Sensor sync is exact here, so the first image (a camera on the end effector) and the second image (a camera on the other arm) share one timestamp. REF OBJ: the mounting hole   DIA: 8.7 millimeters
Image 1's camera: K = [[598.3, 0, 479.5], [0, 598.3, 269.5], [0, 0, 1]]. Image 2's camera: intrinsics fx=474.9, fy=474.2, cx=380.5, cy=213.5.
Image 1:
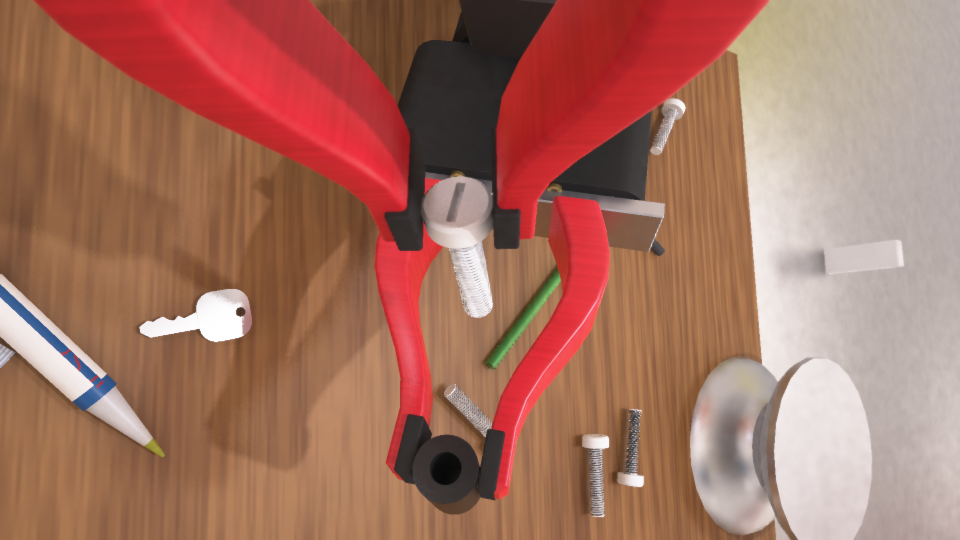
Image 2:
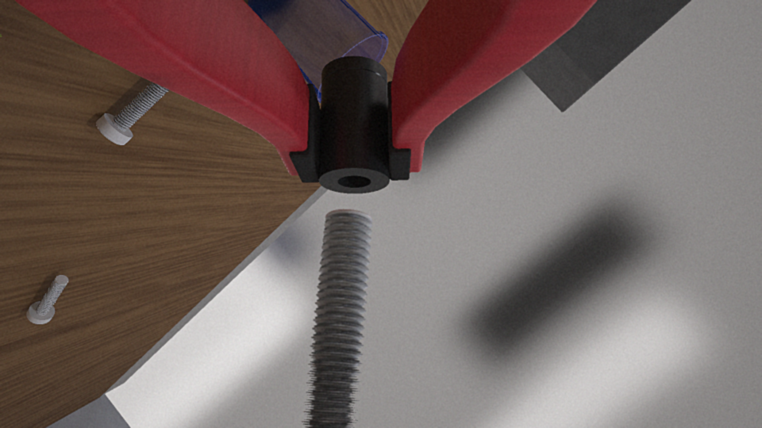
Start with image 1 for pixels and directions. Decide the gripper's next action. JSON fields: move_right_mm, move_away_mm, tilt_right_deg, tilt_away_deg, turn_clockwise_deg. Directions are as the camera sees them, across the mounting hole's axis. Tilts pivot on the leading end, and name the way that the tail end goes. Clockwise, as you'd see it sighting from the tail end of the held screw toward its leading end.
{"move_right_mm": -19.3, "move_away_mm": -35.0, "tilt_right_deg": 2, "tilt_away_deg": -6, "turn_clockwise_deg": 0}
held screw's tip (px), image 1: (478, 305)
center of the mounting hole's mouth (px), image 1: (445, 468)
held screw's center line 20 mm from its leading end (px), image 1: (469, 265)
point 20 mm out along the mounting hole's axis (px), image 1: (437, 455)
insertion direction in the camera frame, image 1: [0.04, 0.45, 0.89]
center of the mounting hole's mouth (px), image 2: (354, 181)
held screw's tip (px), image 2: (349, 217)
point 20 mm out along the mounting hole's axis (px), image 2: (354, 257)
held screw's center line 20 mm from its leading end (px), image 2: (337, 342)
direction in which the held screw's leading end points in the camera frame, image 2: [0.06, -0.93, 0.37]
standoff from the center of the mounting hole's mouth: 22 mm
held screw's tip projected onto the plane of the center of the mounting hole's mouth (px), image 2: (349, 100)
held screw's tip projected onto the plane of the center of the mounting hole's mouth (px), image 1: (481, 334)
